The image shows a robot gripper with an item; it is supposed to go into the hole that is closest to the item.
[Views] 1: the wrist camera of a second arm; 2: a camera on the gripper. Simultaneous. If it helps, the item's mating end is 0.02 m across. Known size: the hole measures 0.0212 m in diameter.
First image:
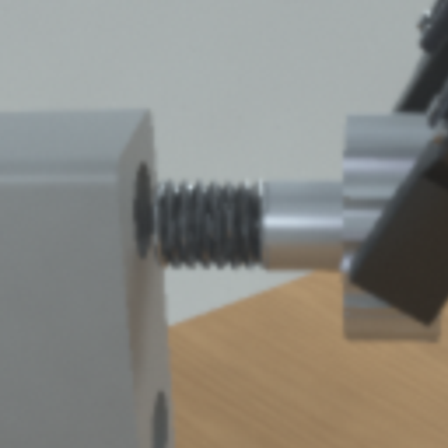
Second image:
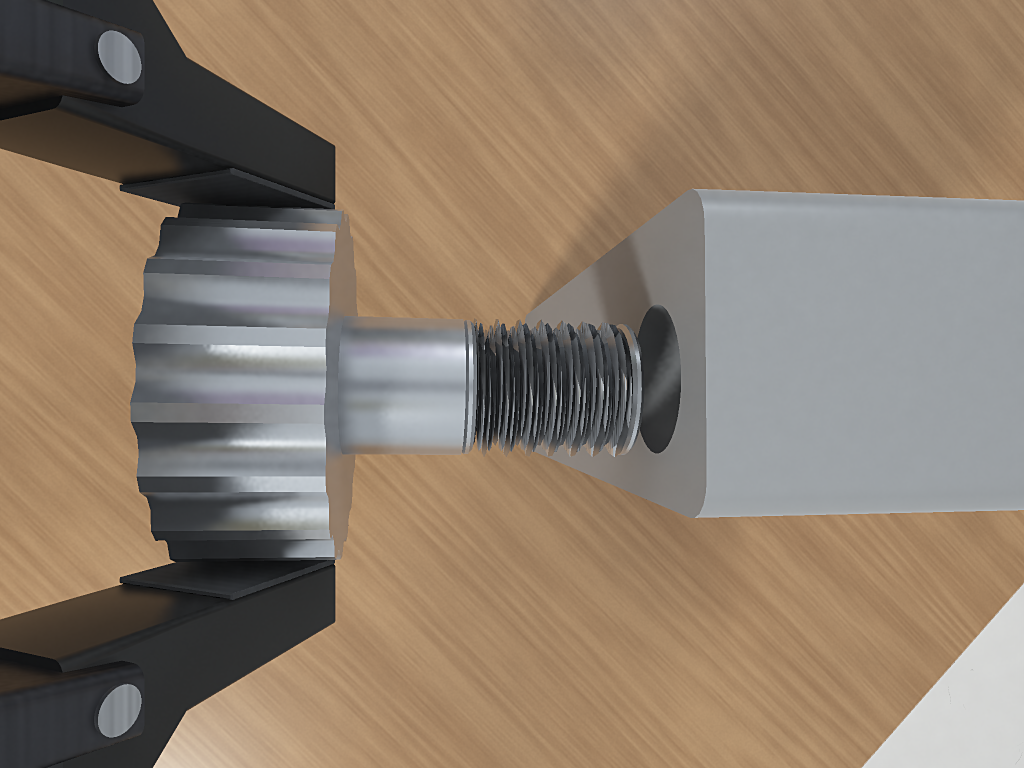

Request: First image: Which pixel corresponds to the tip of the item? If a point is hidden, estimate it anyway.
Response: (160,224)
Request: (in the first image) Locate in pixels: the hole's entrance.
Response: (143,210)
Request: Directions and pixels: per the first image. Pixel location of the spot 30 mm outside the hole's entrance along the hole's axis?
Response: (282,210)
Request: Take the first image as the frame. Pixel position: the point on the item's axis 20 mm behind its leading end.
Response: (252,225)
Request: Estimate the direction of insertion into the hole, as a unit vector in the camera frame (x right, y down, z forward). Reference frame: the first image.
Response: [-0.96, -0.01, 0.26]
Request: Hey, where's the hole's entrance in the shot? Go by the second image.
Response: (654,379)
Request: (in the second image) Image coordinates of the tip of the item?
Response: (625,389)
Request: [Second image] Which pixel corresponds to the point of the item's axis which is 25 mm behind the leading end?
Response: (455,386)
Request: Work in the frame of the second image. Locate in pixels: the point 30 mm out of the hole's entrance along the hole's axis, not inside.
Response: (443,378)
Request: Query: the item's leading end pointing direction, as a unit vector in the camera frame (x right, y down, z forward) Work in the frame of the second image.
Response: [0.99, 0.02, 0.13]
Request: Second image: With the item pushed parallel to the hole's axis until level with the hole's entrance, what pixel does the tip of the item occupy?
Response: (646,389)
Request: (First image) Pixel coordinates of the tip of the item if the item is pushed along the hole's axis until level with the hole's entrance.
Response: (145,224)
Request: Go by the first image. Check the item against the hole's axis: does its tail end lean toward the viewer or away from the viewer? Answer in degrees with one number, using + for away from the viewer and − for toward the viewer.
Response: -0.8
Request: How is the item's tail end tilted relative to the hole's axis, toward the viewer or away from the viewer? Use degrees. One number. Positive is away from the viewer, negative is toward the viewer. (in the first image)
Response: -0.8
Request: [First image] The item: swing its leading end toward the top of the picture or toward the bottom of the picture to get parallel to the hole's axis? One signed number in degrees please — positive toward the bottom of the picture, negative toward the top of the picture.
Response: 0.3
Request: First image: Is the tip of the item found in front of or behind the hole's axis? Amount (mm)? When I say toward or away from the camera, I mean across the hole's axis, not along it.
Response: behind, 3 mm
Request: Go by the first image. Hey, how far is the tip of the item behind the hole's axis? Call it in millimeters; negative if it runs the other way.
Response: 3
